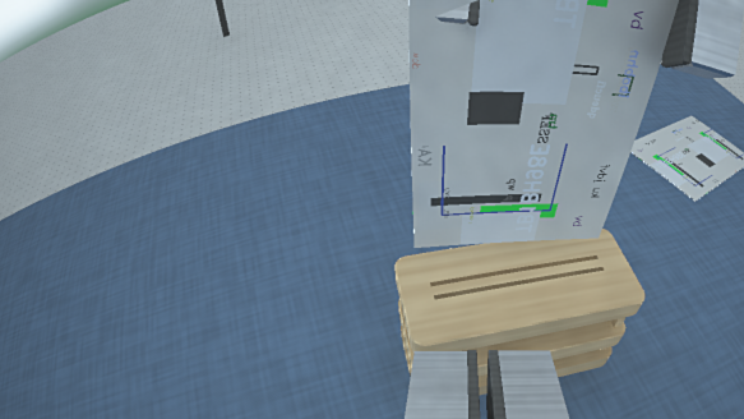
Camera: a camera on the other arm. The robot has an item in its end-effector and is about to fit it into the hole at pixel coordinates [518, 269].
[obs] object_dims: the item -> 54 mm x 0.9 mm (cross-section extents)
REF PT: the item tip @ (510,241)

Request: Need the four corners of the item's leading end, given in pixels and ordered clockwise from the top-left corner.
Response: (419,245), (593,236), (594,238), (419,248)
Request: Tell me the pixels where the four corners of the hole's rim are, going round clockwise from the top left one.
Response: (432,282), (594,255), (596,259), (433,286)
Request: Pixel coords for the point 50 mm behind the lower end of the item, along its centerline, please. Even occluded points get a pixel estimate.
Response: (538,83)
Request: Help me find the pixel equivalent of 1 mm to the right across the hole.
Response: 3.3
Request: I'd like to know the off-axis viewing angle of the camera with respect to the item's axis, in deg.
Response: 44 degrees
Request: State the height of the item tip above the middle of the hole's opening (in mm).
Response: 12.2 mm
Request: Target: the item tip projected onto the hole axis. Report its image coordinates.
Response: (525,242)
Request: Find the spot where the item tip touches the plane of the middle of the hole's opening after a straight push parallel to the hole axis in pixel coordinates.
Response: (504,268)
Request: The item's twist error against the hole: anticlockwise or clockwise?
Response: The twist error is clockwise.
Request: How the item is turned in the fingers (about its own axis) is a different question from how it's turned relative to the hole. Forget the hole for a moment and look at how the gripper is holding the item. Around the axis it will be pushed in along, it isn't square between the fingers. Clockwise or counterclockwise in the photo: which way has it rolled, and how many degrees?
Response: counterclockwise, 15 degrees
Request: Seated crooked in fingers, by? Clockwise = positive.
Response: -15°
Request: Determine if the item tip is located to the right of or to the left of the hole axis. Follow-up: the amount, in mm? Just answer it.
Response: Left, 4.2 mm
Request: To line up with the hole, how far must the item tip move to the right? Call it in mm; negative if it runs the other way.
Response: 4.2
